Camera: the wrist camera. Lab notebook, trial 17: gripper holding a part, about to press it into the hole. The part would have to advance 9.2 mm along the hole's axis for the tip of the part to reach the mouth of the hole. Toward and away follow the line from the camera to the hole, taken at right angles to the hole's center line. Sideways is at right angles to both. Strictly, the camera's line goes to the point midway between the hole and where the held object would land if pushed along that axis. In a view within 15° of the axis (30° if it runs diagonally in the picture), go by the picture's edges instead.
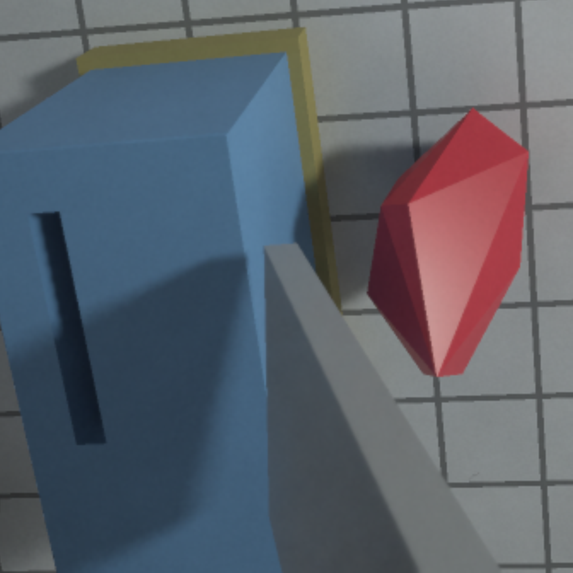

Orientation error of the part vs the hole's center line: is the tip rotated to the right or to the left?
left
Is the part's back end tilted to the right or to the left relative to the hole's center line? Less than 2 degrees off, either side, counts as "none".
right
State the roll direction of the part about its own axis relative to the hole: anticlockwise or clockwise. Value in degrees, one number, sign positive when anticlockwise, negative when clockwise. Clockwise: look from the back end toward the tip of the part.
-7
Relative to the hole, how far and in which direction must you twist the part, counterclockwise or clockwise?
Twist it 7° counterclockwise.
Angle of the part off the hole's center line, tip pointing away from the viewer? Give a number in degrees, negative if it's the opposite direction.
17
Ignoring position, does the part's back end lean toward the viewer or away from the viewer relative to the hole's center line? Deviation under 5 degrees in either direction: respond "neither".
toward
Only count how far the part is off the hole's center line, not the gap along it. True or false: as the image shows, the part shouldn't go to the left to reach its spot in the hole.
False
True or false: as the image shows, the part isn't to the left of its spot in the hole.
True
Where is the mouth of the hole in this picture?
[68, 332]
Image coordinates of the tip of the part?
[282, 380]
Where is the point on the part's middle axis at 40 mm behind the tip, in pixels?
[333, 522]
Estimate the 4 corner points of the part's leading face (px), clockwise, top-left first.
[263, 245], [296, 242], [301, 511], [268, 515]
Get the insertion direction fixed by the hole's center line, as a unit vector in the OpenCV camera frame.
[0.08, -0.24, 0.97]
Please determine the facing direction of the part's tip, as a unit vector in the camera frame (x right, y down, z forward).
[-0.23, -0.06, 0.97]
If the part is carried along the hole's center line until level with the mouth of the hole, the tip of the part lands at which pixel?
[291, 348]
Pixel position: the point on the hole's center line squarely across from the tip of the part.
[45, 362]
